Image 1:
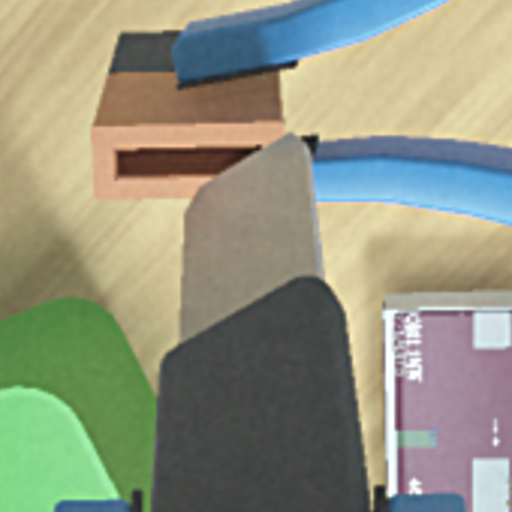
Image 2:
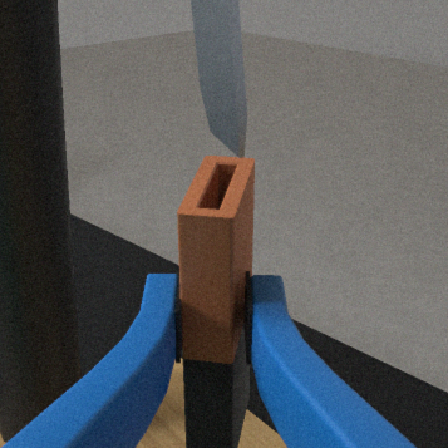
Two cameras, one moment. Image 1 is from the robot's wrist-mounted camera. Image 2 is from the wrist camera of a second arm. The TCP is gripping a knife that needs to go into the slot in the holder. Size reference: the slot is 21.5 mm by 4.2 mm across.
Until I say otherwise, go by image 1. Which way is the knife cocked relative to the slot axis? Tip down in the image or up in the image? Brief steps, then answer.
Tip at [246, 161]
50 mm back along its center line: [251, 314]
If it were straight, that would be at [247, 278]
The difference has a component of 36.6 px down in the image
At about 8.18 px/mm, that's 36.6 / 8.18 = 4.5 mm
Its rear end leans asin(4.5 / 50) = 5° that way, so its tip points up in the image
Answer: Up
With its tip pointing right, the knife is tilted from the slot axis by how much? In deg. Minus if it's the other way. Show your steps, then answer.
Tip at [246, 161]
50 mm back along its center line: [251, 314]
If it were straight, that would be at [247, 278]
The difference has a component of 4.5 px right
At about 8.61 px/mm, that's 4.5 / 8.61 = 0.5 mm
Its rear end leans asin(0.5 / 50) = 1° that way, so its tip points left
Answer: -1
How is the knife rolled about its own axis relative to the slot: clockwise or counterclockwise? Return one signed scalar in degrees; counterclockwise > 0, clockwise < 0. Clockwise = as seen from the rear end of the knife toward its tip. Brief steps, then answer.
Across its tip, its midline runs from [200, 189] to [292, 133]
Matched to the slot, that would run from [192, 163] to [300, 160]
So it's rolled about 31° counterclockwise
Answer: 31
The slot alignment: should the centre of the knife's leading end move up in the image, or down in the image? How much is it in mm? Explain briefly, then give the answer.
Tip at [246, 161], slot at [188, 161]
Gap along the axis ≈ 12.2 mm
Pushed straight in, it lands at [246, 139]
Its miss has a component of 22.7 px up in the image
Scale that way ≈ 6.74 px/mm
Offset = 22.7 / 6.74 = 3.4 mm
Answer: Down, 3.4 mm
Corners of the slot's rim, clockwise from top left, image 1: [114, 149], [261, 145], [261, 173], [116, 177]
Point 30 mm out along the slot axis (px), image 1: [182, 222]
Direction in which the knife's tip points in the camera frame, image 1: [0.01, -0.53, 0.85]
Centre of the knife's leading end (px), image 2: [226, 143]
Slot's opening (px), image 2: [218, 184]
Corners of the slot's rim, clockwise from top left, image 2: [218, 162], [237, 163], [219, 208], [197, 206]
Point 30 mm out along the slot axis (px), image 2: [217, 32]
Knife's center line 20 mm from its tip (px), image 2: [216, 32]
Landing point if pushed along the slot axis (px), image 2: [226, 203]
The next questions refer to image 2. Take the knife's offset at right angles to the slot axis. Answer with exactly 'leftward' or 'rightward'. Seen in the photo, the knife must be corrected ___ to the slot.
leftward
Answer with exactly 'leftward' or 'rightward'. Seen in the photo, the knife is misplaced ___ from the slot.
rightward
